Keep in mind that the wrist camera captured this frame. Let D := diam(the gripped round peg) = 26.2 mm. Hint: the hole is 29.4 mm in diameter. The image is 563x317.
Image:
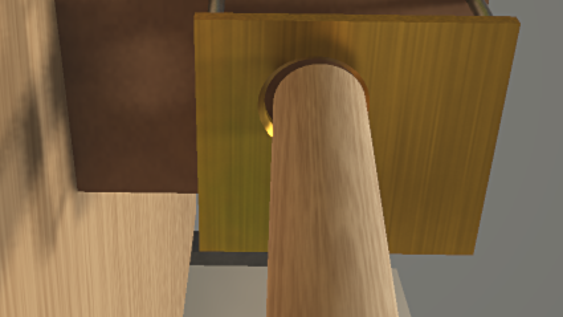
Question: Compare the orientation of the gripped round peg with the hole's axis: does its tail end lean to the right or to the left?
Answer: Left
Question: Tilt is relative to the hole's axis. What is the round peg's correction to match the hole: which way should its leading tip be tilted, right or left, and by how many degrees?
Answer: Left, 2 degrees
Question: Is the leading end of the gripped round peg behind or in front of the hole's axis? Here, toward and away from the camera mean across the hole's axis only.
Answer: In front
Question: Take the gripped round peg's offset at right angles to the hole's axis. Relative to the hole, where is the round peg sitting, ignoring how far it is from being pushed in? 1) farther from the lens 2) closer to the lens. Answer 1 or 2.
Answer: 2
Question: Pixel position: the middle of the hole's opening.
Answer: (313, 105)
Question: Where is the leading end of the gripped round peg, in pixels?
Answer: (319, 103)
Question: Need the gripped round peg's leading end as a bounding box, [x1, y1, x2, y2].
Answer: [273, 64, 365, 141]
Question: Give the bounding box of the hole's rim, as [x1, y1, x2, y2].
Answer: [264, 62, 362, 145]
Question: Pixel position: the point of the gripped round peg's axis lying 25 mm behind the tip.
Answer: (322, 155)
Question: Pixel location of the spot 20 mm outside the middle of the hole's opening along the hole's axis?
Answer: (318, 144)
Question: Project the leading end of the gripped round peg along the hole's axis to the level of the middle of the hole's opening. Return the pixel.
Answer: (317, 88)
